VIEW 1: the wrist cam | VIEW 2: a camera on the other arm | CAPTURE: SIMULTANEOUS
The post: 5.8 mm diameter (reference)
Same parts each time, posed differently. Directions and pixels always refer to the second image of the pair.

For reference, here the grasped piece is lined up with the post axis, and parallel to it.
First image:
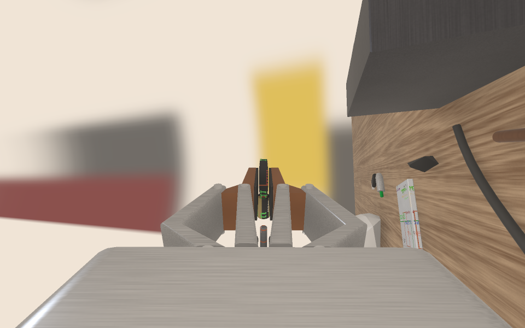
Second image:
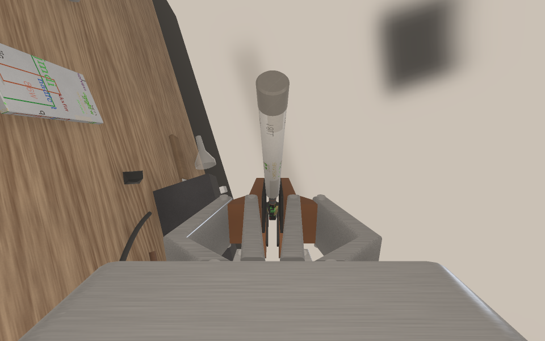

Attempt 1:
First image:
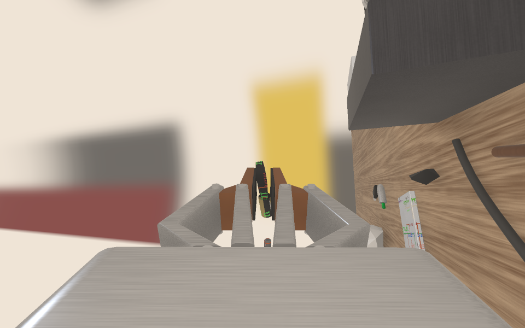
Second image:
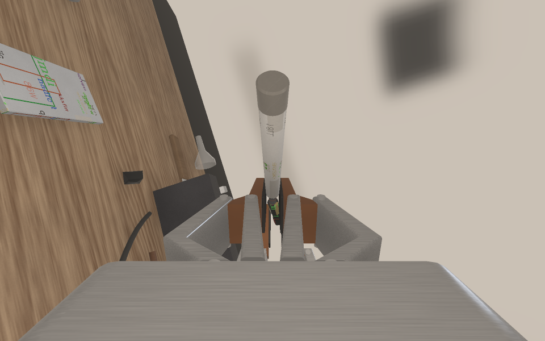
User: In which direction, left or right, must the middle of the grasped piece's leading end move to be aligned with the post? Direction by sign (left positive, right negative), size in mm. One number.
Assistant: 0.2
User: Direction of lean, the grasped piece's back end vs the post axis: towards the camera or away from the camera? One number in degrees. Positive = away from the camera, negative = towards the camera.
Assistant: -12
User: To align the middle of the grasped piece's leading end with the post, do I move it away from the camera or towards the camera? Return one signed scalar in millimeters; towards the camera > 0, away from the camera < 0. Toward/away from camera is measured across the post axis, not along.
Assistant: 5.9
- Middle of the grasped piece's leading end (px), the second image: [272, 201]
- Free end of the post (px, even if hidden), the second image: [272, 202]

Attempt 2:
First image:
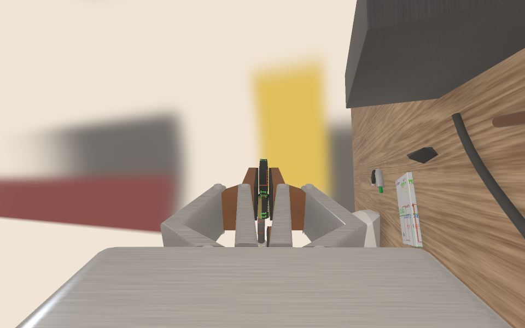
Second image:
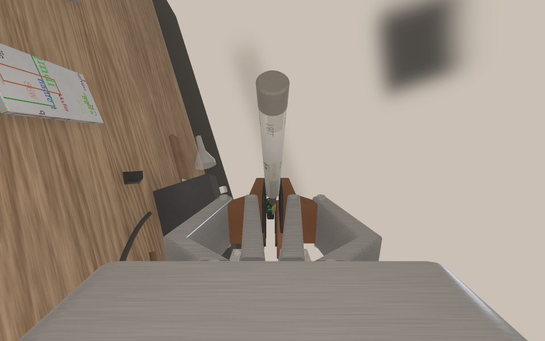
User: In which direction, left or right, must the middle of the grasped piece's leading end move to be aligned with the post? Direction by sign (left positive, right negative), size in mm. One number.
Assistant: -1.9
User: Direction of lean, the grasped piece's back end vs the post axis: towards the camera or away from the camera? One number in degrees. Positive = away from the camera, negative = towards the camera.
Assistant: 0
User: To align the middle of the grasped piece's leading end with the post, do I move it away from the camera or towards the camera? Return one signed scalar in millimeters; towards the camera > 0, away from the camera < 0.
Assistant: -0.7
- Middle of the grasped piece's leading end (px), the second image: [270, 203]
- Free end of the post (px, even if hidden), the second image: [272, 202]
